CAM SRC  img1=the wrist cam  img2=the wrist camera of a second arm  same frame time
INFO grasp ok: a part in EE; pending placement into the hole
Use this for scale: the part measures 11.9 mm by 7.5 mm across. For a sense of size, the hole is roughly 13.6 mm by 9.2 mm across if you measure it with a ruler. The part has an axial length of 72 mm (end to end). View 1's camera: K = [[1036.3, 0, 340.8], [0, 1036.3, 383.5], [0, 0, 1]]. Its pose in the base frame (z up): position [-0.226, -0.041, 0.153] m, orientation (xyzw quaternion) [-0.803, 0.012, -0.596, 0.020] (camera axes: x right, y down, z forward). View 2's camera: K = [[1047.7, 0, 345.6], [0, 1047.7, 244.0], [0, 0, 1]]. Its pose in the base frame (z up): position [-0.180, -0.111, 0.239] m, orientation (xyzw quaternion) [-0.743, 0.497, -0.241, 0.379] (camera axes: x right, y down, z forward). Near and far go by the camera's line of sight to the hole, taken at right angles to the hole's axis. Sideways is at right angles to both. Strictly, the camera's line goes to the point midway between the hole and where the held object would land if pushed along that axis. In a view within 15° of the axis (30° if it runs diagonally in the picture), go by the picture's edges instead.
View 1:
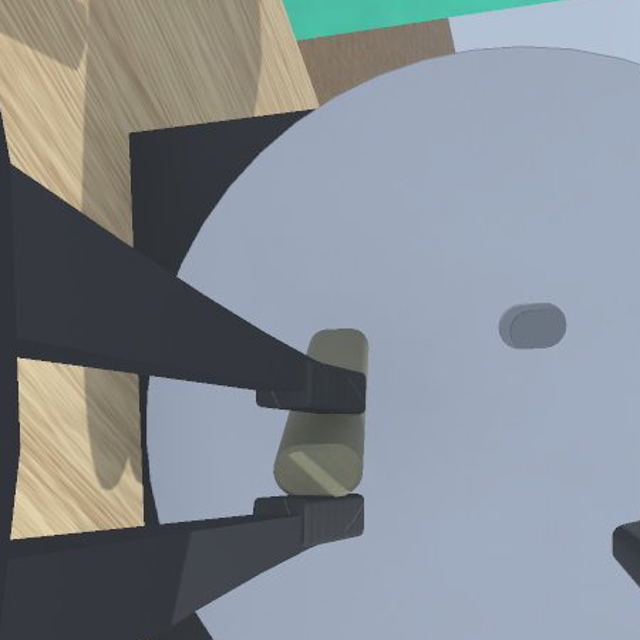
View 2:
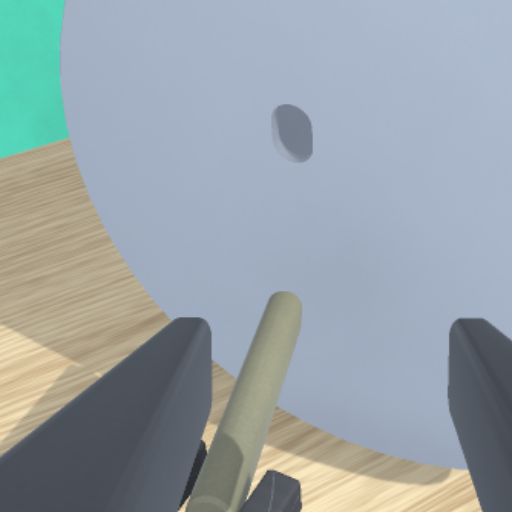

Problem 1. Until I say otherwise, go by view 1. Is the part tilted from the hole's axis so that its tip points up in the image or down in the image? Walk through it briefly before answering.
Tip at [339, 346]
50 mm back along its center line: [326, 422]
If it were straight, that would be at [243, 333]
The difference has a component of 89.0 px down in the image
At about 6.57 px/mm, that's 89.0 / 6.57 = 13.5 mm
Its rear end leans asin(13.5 / 50) = 16° that way, so its tip points up in the image
Answer: Up
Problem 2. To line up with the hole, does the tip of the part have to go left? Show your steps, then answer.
Tip at [339, 346], hole at [532, 326]
Gap along the axis ≈ 13.4 mm
Pushed straight in, it lands at [357, 349]
Its miss has a component of 174.6 px left
Scale that way ≈ 4.79 px/mm
Offset = 174.6 / 4.79 = 36.5 mm
Answer: No
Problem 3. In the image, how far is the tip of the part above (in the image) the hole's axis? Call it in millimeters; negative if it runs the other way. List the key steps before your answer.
Tip at [339, 346], hole at [532, 326]
Gap along the axis ≈ 13.4 mm
Pushed straight in, it lands at [357, 349]
Its miss has a component of 20.4 px down in the image
Scale that way ≈ 4.86 px/mm
Offset = 20.4 / 4.86 = 4.2 mm
Answer: -4.2
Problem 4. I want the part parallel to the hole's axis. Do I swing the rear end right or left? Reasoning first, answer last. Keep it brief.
Tip at [339, 346]
50 mm back along its center line: [326, 422]
If it were straight, that would be at [243, 333]
The difference has a component of 75.1 px right
At about 6.18 px/mm, that's 75.1 / 6.18 = 12.2 mm
Its rear end leans asin(12.2 / 50) = 14° that way, so its tip points left
Answer: Left
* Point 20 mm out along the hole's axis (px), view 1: [519, 319]
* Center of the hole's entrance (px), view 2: [292, 134]
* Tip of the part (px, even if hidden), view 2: [284, 314]
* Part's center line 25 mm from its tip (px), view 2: [263, 373]
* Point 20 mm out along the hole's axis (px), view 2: [246, 184]
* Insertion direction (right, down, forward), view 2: [0.39, -0.56, 0.73]
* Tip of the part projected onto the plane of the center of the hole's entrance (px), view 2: [310, 278]
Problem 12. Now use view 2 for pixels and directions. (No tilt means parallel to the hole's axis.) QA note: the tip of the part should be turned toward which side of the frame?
Right
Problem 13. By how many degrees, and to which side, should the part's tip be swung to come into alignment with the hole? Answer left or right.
6 degrees, right
